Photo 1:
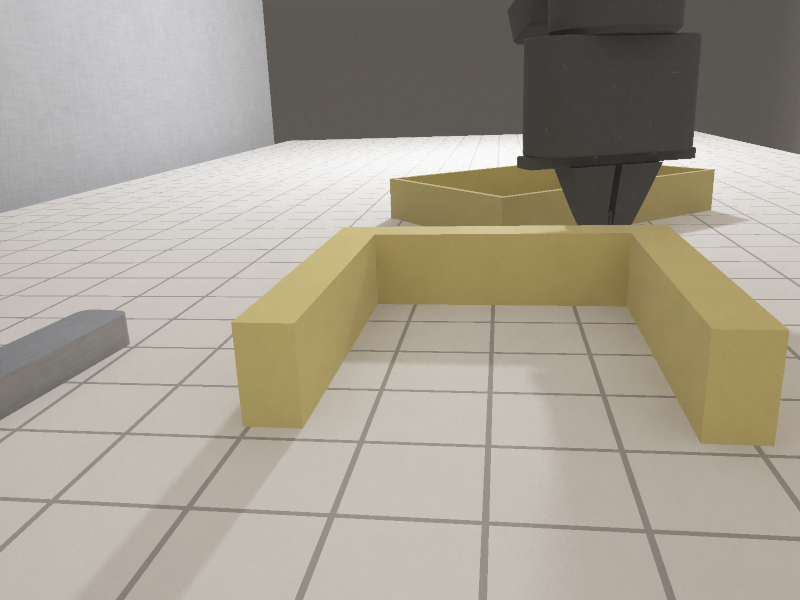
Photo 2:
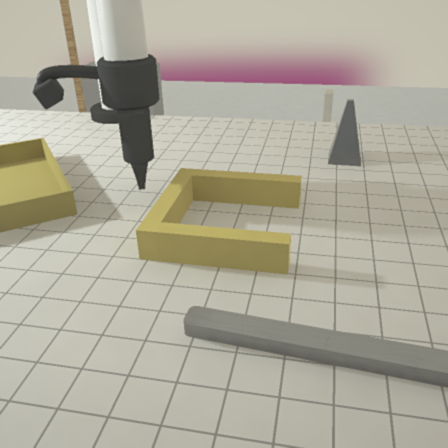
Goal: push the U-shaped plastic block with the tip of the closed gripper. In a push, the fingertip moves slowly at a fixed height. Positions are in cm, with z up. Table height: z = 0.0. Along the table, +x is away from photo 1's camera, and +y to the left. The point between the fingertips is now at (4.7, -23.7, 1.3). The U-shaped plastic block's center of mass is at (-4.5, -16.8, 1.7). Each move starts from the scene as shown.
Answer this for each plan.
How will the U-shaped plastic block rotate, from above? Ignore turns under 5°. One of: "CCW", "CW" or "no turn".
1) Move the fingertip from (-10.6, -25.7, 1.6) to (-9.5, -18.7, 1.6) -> CW
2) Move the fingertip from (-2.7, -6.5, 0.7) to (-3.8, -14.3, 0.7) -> no turn
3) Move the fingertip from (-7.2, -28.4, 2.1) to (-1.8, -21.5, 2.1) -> CCW
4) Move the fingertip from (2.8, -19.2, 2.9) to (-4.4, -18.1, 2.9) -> CW
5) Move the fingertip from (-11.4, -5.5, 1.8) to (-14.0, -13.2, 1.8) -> CCW
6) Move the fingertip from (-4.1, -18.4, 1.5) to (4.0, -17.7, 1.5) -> CCW
